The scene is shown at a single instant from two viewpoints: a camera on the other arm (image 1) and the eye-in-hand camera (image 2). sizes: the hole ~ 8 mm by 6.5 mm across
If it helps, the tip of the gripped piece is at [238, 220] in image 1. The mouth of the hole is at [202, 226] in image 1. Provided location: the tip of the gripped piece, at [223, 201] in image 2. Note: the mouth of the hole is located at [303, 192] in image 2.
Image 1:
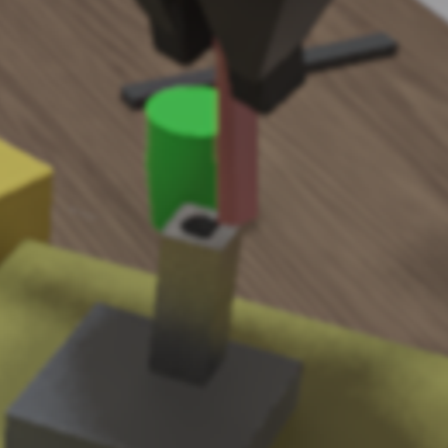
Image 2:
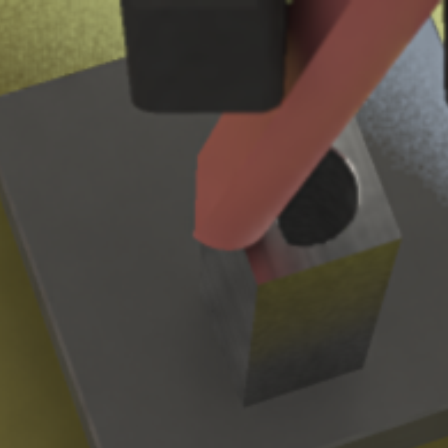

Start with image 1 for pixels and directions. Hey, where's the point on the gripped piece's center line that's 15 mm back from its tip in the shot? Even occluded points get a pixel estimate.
[237, 134]

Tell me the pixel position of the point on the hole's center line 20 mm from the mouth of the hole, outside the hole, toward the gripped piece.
[214, 121]

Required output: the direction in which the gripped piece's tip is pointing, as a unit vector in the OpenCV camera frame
[0.10, 0.86, 0.51]

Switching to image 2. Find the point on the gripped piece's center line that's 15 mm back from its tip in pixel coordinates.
[279, 119]

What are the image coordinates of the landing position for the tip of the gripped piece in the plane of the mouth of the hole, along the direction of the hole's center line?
[222, 218]

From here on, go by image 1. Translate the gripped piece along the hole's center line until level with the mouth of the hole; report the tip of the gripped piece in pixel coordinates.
[236, 235]

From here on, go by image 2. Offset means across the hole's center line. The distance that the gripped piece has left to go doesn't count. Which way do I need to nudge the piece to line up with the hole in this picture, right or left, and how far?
Right, 5.6 mm

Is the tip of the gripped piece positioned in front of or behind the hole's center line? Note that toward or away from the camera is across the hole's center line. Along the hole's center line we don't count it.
in front

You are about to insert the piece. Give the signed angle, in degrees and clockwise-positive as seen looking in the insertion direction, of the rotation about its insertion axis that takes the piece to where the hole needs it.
-21.4°

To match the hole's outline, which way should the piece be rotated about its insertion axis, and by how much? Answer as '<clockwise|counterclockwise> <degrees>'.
counterclockwise 21.4

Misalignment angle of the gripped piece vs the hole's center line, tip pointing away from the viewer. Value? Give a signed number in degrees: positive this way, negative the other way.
+2.0

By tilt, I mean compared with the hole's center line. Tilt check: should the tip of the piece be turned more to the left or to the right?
right

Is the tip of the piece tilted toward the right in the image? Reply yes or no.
no

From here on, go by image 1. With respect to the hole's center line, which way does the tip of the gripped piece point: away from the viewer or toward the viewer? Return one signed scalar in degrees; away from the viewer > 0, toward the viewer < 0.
-9.9

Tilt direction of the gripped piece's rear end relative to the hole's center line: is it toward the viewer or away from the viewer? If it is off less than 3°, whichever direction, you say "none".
away
